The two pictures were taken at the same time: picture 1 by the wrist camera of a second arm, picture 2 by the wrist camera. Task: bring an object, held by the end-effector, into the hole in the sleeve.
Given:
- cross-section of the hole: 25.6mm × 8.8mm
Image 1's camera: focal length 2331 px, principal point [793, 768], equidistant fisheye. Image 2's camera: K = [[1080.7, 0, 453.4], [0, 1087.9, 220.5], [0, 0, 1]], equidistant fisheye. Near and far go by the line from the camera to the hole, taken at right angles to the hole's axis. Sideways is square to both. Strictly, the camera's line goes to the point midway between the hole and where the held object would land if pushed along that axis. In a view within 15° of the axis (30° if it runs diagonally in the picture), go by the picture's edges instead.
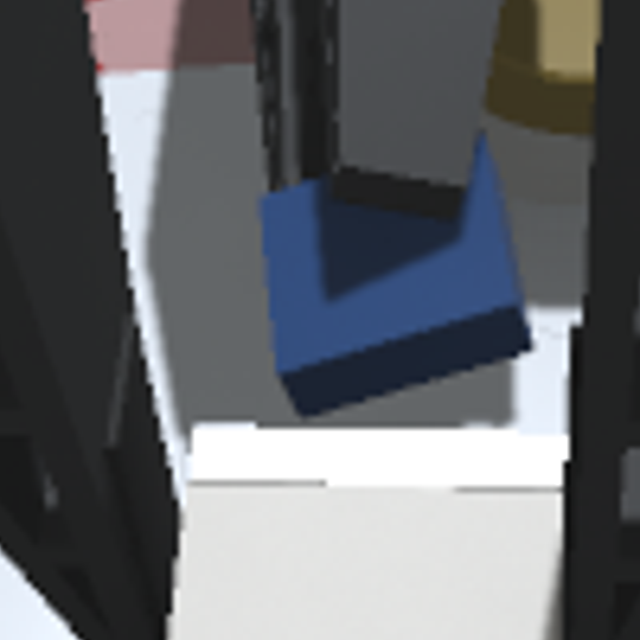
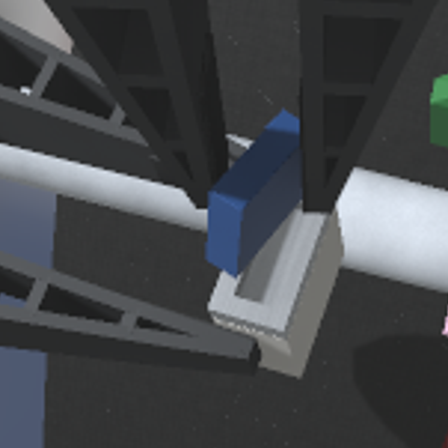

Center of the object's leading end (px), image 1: [406, 363]
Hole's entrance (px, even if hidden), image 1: [383, 479]
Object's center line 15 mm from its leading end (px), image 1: [390, 256]
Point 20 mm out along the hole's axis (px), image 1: [397, 308]
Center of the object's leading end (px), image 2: [254, 229]
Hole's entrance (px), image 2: [271, 249]
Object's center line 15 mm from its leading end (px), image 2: [259, 189]
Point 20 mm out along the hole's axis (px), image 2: [258, 209]
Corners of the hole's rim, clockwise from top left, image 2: [272, 194], [308, 204], [270, 306], [233, 295]
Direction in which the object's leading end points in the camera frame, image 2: [-0.21, 0.54, 0.82]
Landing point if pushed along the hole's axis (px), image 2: [263, 253]
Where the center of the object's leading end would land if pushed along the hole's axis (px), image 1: [397, 471]
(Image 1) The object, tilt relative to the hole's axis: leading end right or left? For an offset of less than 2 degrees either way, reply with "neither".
Right
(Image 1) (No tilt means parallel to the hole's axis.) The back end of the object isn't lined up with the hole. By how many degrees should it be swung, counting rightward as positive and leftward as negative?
+10°
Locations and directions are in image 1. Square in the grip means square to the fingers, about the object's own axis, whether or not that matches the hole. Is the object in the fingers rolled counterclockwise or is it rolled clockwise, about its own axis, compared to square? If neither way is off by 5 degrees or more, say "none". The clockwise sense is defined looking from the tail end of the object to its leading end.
Clockwise
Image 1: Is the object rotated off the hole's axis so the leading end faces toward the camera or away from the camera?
Toward
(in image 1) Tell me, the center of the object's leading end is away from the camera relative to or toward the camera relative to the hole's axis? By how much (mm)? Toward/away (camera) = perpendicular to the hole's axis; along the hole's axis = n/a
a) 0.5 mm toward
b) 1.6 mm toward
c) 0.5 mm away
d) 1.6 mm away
b
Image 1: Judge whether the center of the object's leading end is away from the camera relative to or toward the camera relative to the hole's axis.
Toward
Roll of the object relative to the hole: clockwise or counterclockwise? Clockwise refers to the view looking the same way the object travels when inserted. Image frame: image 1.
Clockwise
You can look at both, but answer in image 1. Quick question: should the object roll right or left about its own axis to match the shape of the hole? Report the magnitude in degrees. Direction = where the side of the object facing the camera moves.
14 degrees right
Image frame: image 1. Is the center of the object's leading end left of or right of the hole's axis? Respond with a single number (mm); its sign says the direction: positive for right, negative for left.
+1.3
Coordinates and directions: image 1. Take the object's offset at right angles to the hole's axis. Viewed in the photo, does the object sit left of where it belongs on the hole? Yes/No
No
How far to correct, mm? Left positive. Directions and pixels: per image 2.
-2.1 mm
